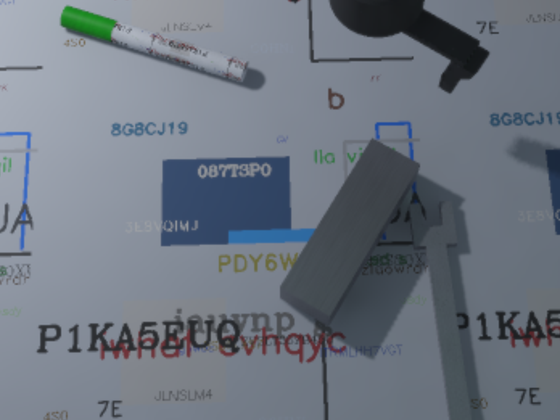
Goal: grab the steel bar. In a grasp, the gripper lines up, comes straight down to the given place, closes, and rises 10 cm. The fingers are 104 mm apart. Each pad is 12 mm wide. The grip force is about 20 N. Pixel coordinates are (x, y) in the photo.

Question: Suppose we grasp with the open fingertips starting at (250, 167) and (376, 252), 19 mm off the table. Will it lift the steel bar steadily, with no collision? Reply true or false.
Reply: true
